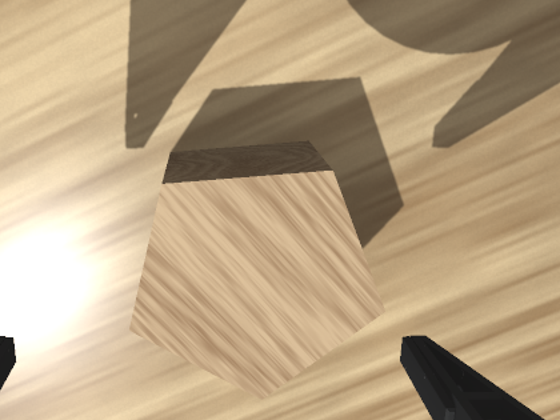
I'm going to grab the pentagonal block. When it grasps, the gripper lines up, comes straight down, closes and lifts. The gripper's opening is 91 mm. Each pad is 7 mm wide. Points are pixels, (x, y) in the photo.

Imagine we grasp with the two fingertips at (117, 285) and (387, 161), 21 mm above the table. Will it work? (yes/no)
yes
